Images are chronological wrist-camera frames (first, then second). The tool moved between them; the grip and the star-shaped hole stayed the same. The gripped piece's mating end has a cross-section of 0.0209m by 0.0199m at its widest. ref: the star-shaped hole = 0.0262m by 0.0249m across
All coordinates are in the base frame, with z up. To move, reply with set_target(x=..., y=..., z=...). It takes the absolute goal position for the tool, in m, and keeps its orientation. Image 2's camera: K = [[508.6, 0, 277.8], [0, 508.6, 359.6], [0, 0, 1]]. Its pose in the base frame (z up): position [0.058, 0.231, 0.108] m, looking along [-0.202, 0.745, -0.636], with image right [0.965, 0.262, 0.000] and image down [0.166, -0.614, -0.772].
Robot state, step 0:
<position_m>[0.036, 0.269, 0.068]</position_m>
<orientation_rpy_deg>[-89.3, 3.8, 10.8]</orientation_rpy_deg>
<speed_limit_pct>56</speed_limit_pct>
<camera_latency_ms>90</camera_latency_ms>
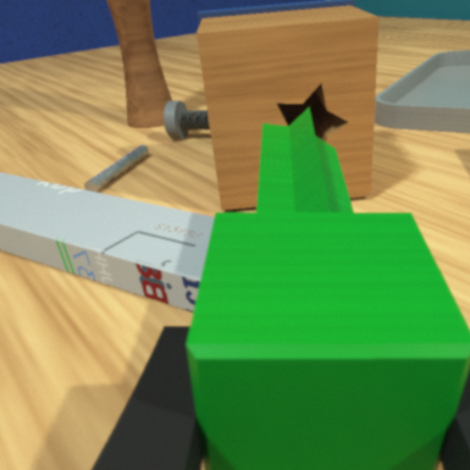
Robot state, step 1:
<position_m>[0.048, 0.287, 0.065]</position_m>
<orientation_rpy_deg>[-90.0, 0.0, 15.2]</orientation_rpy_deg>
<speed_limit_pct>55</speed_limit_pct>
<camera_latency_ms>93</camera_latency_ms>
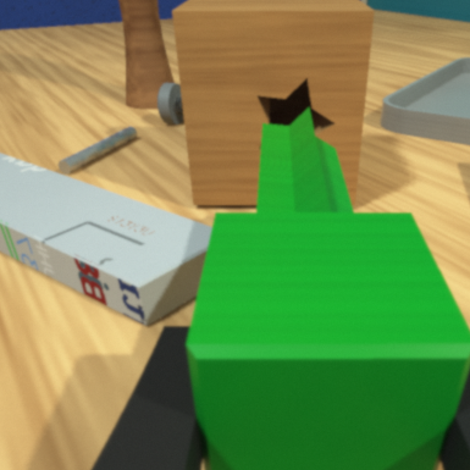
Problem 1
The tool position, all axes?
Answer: [0.048, 0.287, 0.065]

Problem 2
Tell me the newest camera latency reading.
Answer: 93 ms

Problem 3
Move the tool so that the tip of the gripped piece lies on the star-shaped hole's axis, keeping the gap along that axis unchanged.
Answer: set_target(x=0.048, y=0.287, z=0.064)

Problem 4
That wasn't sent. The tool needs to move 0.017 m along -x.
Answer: set_target(x=0.031, y=0.287, z=0.065)

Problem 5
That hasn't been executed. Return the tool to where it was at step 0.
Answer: set_target(x=0.036, y=0.269, z=0.068)
